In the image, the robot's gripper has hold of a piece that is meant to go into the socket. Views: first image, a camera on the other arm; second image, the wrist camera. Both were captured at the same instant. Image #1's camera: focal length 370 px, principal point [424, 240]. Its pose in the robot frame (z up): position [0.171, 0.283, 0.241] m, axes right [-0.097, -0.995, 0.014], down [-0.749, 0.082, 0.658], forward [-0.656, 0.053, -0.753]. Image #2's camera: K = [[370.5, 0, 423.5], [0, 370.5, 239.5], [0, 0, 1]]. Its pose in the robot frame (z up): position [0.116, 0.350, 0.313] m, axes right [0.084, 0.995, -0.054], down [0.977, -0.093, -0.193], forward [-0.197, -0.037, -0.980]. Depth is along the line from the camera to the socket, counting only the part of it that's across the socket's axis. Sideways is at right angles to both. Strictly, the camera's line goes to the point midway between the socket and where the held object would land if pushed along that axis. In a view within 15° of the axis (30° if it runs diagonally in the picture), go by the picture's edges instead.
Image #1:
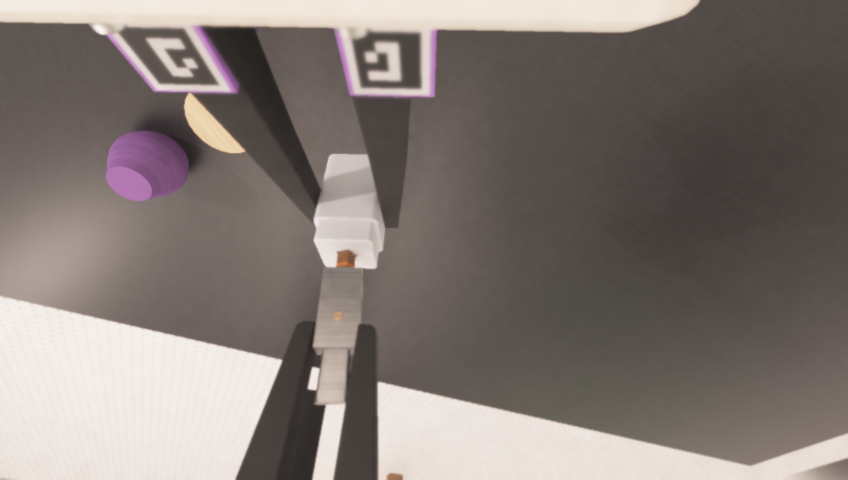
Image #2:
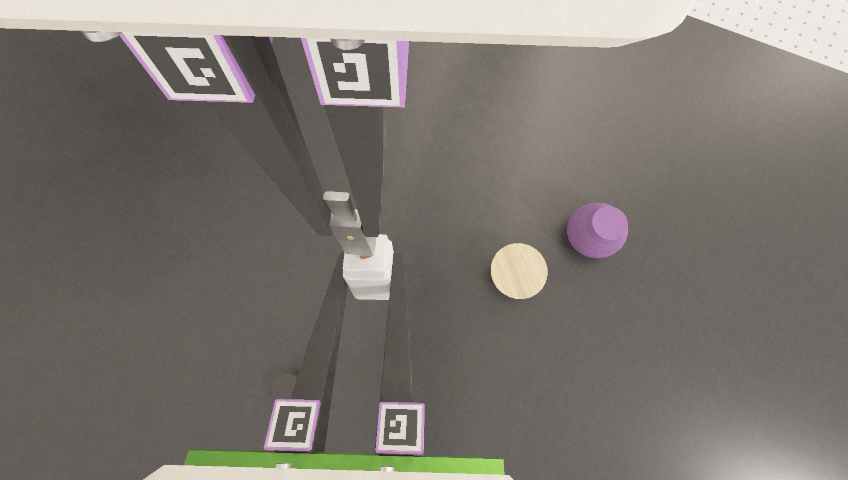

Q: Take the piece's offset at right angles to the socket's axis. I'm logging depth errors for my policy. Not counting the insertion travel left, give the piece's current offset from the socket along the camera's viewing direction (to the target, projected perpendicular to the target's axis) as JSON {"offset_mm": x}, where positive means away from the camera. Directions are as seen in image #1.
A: {"offset_mm": -1.3}

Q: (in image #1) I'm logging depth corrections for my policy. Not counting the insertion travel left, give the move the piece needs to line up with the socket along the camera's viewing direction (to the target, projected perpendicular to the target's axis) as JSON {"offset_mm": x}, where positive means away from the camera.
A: {"offset_mm": 1.3}

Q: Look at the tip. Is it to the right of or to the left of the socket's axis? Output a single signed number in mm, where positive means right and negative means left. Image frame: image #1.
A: -0.3

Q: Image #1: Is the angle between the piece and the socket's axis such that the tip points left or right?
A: Left

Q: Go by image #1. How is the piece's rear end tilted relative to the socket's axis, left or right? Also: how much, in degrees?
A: Right, 3°

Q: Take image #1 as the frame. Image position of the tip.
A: [346, 254]

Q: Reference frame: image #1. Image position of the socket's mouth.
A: [346, 255]

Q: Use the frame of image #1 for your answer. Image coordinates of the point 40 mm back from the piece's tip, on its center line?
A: [334, 377]

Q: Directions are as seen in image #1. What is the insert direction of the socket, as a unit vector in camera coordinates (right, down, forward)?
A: [0.03, -0.84, 0.55]

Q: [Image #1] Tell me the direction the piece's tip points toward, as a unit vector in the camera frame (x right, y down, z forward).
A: [-0.03, -0.84, 0.55]

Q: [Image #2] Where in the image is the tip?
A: [364, 253]

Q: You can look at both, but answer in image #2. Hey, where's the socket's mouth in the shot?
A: [365, 251]

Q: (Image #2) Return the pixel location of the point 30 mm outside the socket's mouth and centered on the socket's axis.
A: [353, 218]

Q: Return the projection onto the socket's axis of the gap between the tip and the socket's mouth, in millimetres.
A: 0.6 mm

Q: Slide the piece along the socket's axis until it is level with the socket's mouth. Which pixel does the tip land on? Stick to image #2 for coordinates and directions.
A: [364, 254]

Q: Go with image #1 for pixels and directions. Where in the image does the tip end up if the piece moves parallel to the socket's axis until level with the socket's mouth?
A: [346, 253]

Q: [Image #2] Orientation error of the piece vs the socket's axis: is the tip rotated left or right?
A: Right
